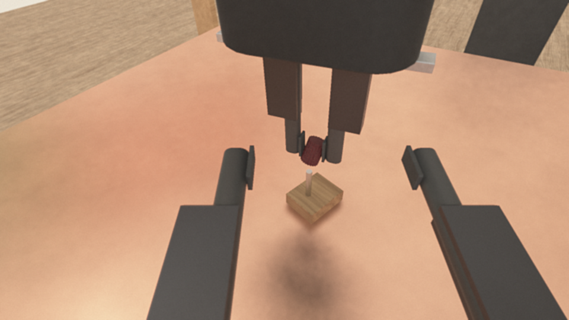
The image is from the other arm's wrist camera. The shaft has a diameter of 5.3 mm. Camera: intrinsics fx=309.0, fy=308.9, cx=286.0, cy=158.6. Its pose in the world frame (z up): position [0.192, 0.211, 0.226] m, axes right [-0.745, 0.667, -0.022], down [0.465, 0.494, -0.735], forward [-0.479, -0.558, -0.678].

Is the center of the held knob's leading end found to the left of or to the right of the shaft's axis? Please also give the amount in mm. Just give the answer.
0 mm
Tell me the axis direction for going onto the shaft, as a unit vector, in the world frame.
[0.00, 0.00, -1.00]
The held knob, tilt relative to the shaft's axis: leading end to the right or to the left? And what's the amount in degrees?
left, 19 deg
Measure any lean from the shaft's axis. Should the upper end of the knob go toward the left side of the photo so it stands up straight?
Yes
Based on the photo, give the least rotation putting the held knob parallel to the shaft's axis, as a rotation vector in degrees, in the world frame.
[5, 22, 0]
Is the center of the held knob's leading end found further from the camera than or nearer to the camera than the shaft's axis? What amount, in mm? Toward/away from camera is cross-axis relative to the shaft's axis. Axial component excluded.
nearer, 1 mm
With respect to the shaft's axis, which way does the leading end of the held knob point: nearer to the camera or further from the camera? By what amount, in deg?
nearer, 13 deg
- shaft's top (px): (309,171)
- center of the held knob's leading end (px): (309,160)
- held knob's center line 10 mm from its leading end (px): (313,150)
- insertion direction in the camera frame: [0.02, 0.73, 0.68]
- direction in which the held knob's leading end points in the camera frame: [-0.31, 0.81, 0.50]
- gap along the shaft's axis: 13 mm
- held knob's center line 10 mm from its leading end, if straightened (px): (309,151)
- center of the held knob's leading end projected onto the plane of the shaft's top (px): (308,172)
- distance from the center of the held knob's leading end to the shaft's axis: 1 mm
